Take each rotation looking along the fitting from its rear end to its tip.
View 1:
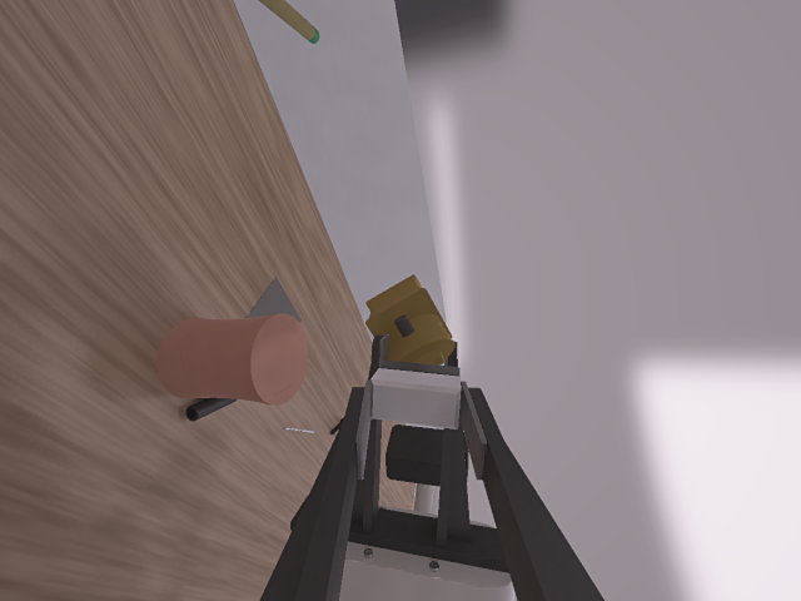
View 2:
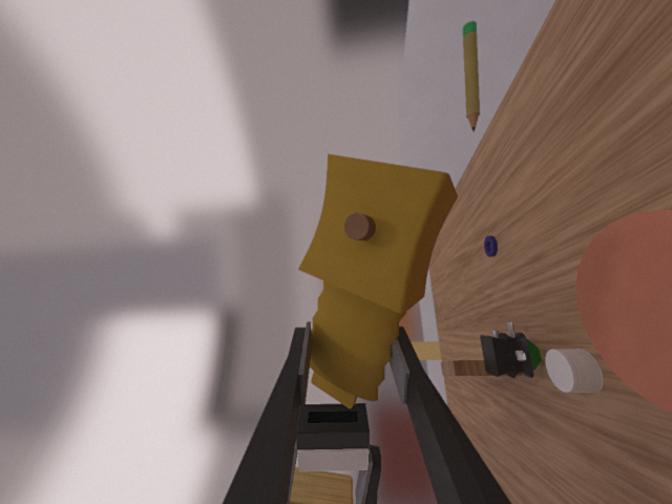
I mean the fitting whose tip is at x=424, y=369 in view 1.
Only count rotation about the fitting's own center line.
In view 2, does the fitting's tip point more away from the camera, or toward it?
away

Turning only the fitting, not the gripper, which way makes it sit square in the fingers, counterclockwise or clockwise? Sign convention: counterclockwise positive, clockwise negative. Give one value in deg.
+31
